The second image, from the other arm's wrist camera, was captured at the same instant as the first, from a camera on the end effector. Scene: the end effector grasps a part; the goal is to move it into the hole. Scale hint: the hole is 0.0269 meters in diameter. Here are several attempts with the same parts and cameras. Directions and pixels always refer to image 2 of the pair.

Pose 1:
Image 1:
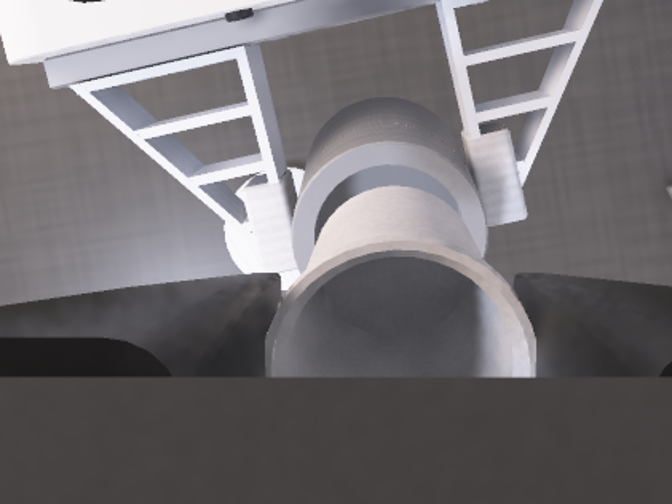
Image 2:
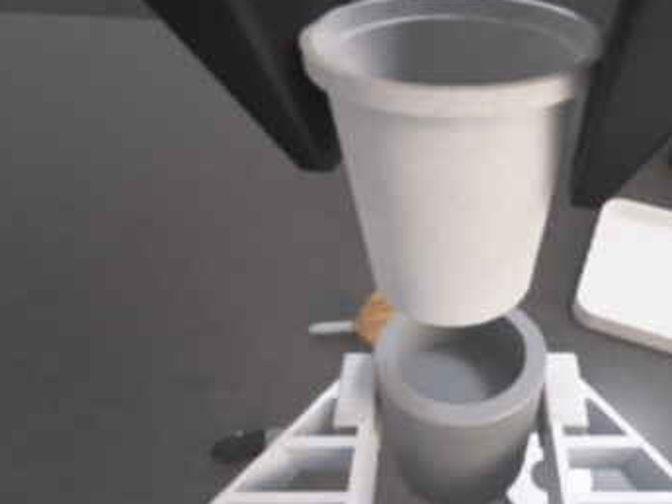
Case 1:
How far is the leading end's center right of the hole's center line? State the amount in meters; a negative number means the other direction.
-0.0013
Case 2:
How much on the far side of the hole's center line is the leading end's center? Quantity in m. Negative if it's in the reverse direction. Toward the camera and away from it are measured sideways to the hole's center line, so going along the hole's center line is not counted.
-0.0058
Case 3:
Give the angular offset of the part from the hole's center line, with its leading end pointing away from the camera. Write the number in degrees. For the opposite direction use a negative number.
2
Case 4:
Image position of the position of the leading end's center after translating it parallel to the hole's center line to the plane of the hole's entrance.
(453, 371)

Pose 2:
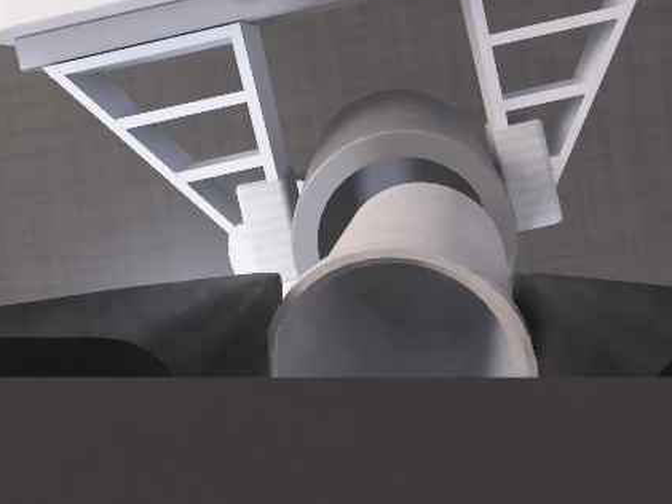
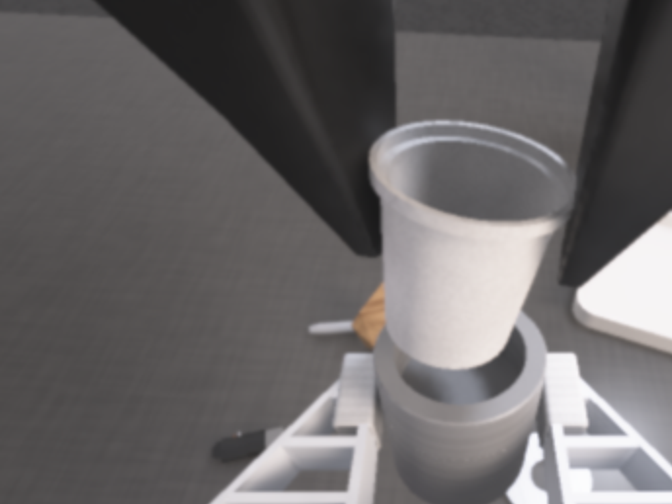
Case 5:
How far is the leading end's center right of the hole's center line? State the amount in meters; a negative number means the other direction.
-0.0023
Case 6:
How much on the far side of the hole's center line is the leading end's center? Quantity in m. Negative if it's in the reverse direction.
0.0006
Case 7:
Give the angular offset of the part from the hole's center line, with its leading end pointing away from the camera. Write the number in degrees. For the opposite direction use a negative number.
-1
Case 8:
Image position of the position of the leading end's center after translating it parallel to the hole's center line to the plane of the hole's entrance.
(448, 346)

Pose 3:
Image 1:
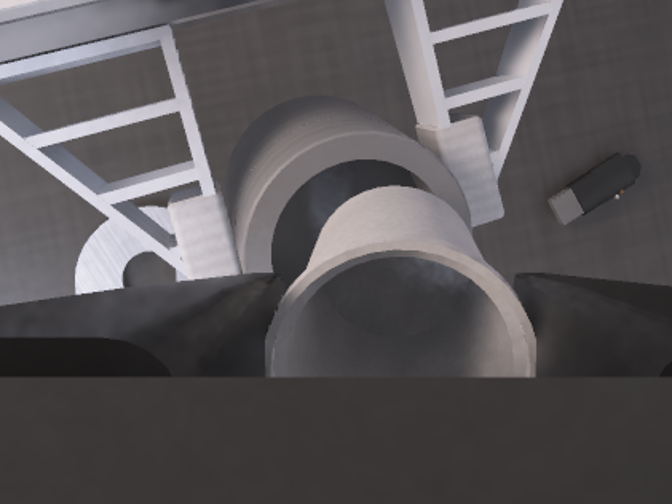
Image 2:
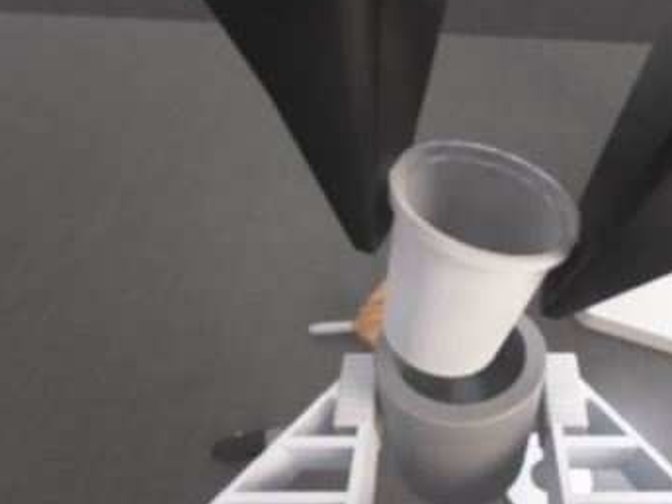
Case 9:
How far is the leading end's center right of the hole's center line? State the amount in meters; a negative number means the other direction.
-0.0035
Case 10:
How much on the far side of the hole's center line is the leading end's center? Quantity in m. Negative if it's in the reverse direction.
0.0025
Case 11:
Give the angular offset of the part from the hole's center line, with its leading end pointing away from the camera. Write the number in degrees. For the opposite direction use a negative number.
2
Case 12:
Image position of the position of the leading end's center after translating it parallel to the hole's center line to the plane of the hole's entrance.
(442, 339)

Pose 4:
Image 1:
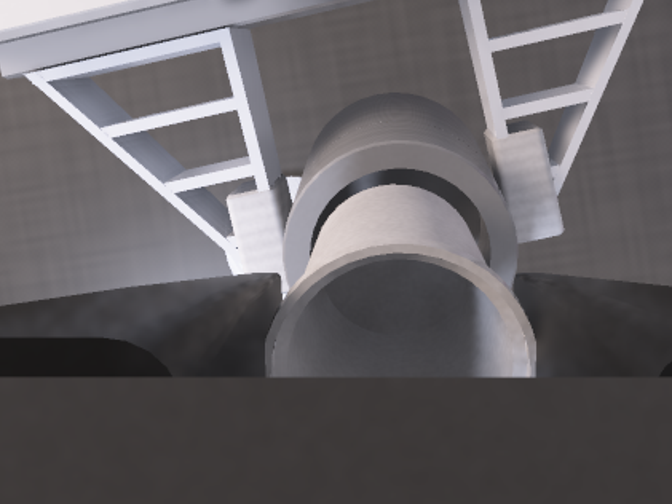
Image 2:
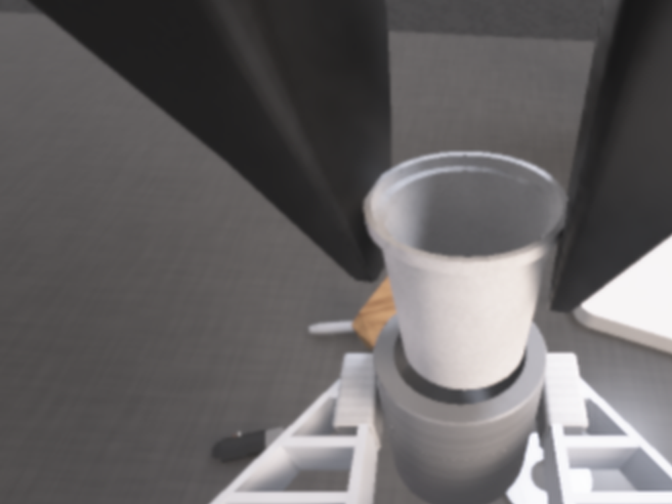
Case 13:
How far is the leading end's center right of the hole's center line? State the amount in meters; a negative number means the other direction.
0.0008
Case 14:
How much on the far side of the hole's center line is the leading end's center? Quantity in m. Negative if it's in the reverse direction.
-0.0003
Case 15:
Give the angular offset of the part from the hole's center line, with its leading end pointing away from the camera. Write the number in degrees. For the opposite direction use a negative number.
0
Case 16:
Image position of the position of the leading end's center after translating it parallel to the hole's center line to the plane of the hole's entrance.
(463, 349)
